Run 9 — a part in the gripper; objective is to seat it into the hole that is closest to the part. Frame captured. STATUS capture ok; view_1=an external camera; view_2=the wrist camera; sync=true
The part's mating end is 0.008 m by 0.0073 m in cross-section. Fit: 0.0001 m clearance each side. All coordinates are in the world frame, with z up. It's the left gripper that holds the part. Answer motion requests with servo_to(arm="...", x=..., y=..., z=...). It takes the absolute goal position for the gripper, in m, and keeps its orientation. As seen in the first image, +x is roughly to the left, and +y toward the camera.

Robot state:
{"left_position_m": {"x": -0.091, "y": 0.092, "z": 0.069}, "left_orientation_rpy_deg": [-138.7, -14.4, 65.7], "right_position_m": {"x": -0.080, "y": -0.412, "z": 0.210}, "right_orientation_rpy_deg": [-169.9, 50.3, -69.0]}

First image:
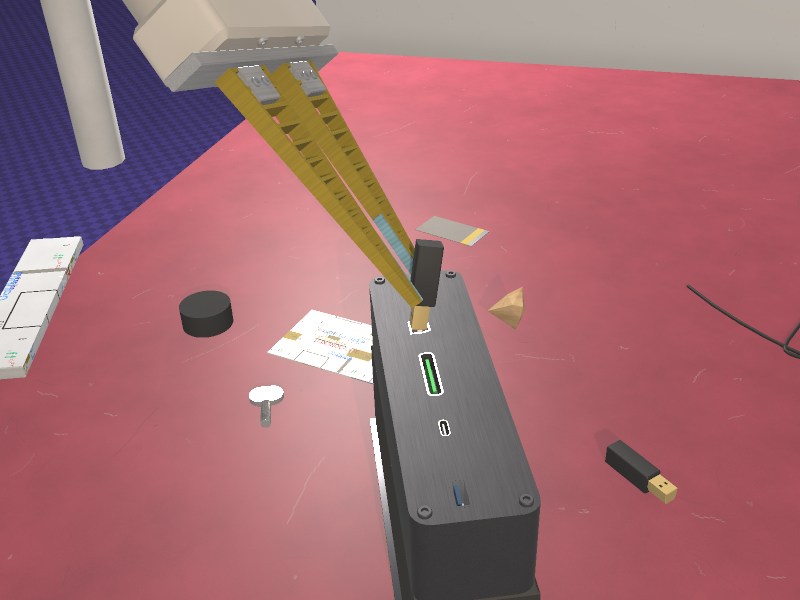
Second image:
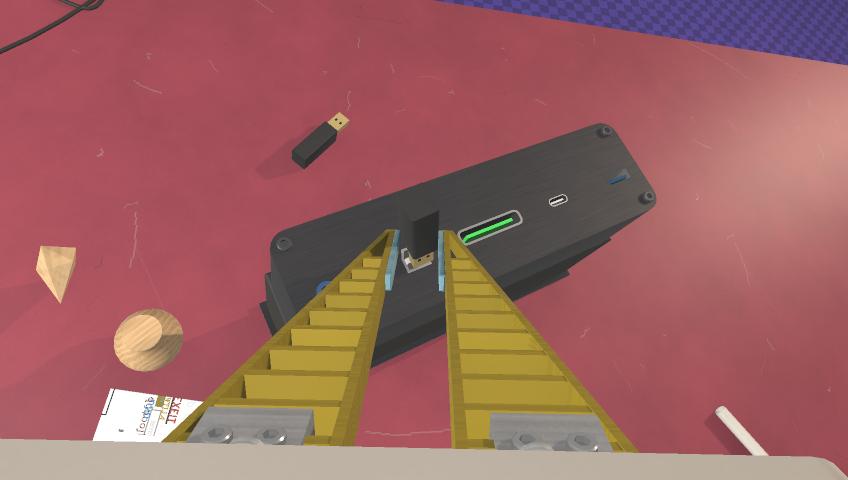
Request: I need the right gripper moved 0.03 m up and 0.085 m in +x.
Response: servo_to(arm="right", x=0.005, y=-0.412, z=0.240)
